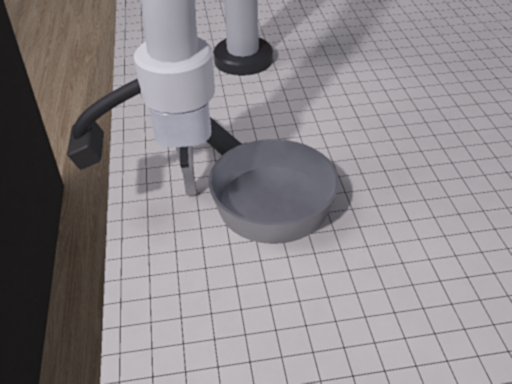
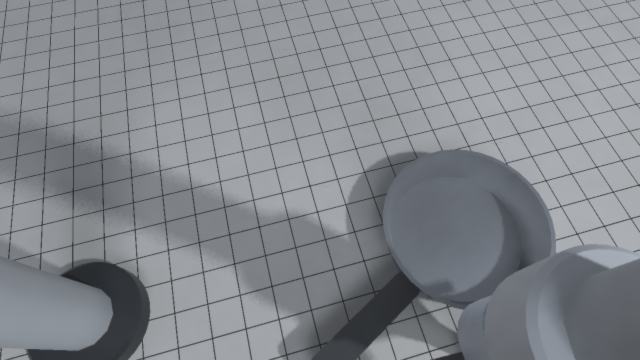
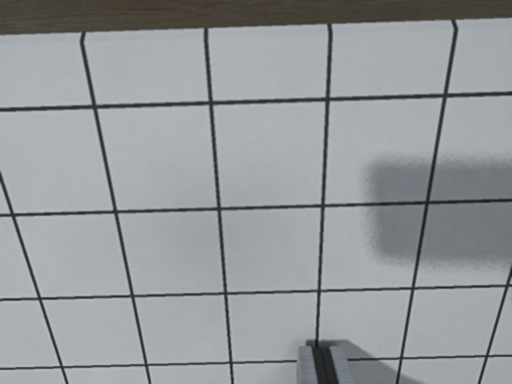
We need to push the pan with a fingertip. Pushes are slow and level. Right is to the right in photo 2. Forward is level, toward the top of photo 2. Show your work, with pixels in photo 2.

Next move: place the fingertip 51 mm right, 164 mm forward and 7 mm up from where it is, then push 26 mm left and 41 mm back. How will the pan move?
Center of mass: [452, 237]
Path: [493, 161] to [473, 201]
Looking along the push, its line passes 2 mm left of the center of mass.
That leaves almost no lever to turn it.
Answer: It slides along with almost no turn.
